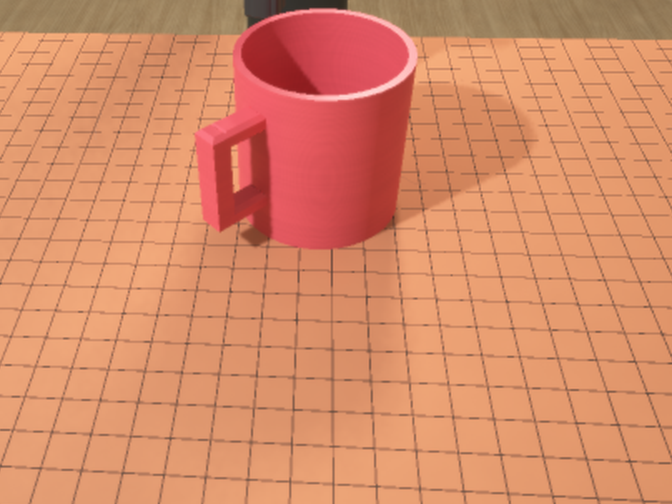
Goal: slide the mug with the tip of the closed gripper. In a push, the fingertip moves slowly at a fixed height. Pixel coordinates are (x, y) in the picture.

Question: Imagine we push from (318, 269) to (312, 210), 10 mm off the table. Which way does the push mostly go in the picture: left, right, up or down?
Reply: up

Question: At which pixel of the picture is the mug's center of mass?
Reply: (311, 145)

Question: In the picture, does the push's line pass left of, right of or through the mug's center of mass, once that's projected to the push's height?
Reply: Through it

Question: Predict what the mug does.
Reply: It slides along with almost no turn.
